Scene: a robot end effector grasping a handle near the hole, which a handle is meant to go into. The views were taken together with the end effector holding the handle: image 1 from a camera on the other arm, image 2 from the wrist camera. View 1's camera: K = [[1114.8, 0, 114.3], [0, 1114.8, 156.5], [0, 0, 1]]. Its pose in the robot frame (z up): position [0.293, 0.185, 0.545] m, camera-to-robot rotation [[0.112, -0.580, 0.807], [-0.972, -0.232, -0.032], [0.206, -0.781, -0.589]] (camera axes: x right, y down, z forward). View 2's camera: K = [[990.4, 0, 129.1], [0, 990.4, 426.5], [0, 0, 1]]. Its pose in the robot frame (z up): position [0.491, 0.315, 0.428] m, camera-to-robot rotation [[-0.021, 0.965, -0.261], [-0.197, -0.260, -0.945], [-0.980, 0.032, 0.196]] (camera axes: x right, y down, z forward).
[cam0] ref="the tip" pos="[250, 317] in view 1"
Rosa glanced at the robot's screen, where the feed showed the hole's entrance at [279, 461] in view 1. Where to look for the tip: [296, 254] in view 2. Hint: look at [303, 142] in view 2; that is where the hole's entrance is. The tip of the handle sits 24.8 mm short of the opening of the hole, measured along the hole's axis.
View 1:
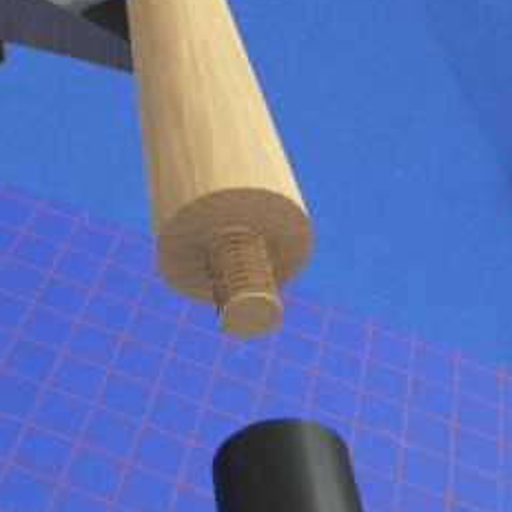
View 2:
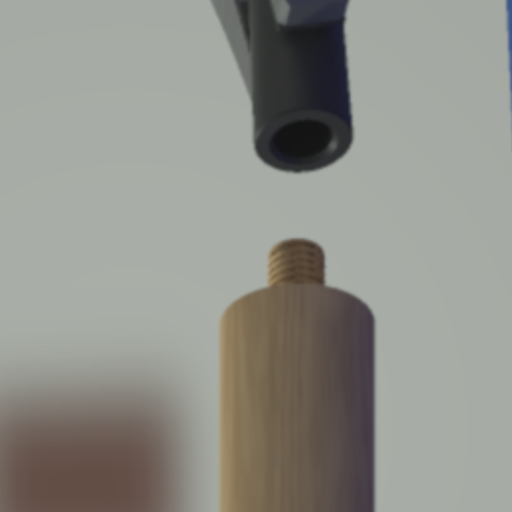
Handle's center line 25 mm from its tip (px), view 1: [224, 207]
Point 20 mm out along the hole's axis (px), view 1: [258, 352]
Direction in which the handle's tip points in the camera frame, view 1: [0.08, 0.63, -0.78]
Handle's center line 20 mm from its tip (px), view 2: [296, 352]
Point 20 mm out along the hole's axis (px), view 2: [308, 233]
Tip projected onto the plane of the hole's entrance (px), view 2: [290, 140]
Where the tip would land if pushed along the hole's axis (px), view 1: [275, 449]

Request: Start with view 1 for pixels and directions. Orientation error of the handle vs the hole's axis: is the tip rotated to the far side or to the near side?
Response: Far side

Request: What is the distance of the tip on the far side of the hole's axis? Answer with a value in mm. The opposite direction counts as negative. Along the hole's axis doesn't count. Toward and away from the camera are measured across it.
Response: -2.6

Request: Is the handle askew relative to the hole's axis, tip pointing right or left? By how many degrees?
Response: 2° right

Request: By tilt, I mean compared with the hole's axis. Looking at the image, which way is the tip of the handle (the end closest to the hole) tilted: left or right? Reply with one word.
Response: right
